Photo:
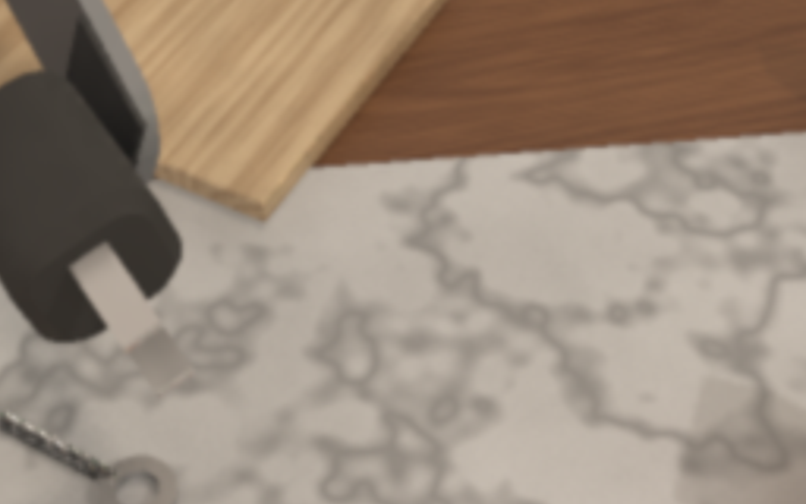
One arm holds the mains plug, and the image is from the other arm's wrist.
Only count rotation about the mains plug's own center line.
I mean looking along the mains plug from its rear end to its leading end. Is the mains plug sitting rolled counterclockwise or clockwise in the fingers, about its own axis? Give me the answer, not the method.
clockwise

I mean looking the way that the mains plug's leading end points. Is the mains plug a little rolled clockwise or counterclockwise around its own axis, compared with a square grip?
clockwise

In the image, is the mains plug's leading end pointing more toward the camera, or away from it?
toward
